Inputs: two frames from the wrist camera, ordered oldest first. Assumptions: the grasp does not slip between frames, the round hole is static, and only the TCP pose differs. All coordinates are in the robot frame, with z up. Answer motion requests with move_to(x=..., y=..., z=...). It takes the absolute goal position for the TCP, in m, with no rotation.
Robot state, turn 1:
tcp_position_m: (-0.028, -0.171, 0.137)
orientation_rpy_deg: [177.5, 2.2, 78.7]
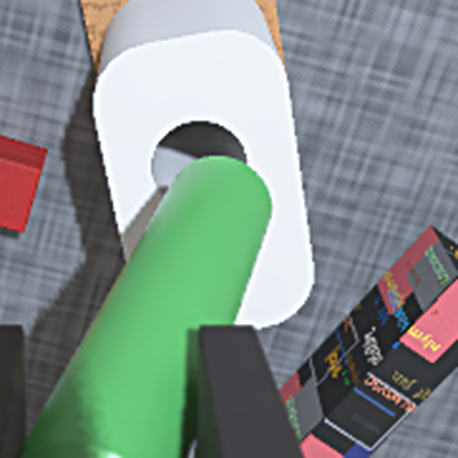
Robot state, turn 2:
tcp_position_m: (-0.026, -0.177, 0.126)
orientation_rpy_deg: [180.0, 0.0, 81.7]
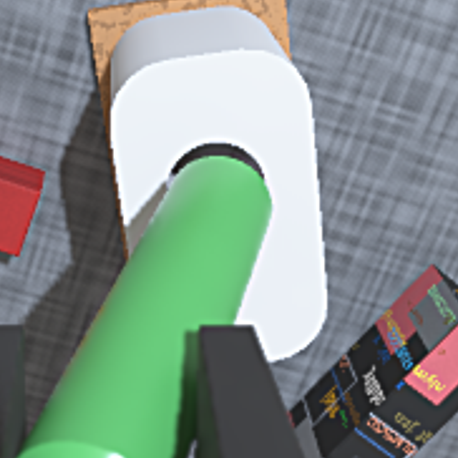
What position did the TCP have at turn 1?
(-0.028, -0.171, 0.137)
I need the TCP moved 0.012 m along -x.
move_to(x=-0.038, y=-0.177, z=0.126)
